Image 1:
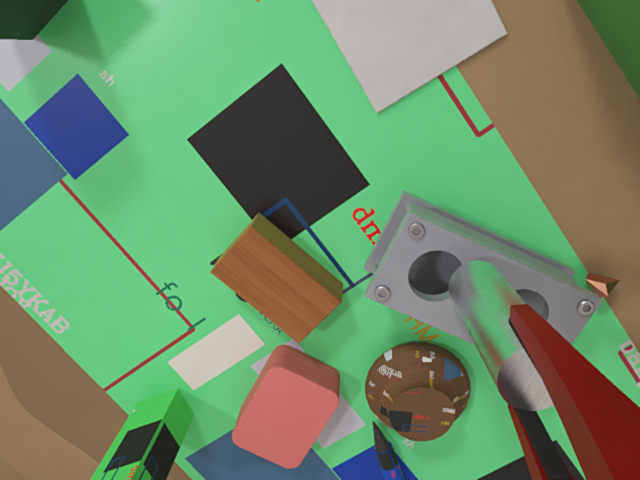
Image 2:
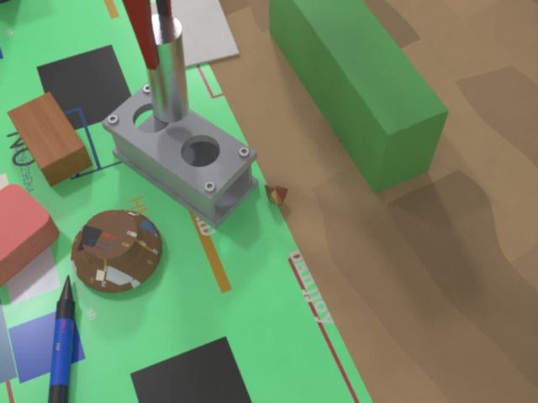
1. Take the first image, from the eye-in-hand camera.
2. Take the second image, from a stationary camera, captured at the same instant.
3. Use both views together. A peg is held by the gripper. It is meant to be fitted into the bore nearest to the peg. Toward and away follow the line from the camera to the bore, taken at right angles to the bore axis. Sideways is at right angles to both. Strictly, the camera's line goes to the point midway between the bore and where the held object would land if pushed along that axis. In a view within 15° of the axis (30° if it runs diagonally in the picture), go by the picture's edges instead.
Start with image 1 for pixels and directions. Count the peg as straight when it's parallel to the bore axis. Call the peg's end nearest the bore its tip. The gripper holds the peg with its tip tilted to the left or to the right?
The tip is tilted to the left.

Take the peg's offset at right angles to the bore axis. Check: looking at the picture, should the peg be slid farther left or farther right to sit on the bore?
Farther left

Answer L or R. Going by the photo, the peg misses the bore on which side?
R

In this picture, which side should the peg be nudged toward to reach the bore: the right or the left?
It should be nudged toward the left.
